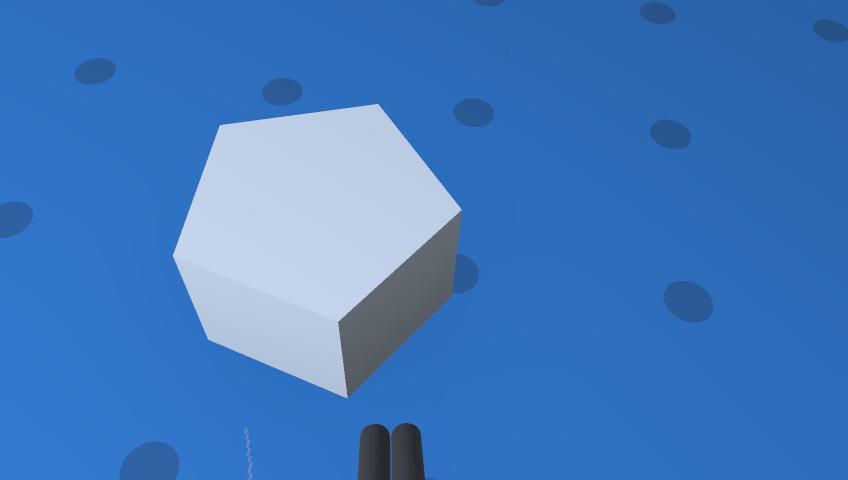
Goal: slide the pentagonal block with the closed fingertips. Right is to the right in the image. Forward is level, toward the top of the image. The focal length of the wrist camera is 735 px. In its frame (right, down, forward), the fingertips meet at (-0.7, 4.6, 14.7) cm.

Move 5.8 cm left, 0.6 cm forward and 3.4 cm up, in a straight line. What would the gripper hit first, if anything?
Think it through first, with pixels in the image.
Path of the gripper's tip: (391, 469) to (37, 361)
Height above the table: 1.0 cm to 4.4 cm
Nothing is in the way.
Answer: Nothing

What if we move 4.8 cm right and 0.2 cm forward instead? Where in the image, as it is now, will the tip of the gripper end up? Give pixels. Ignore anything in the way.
(630, 464)

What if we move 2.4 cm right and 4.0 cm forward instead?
(497, 298)
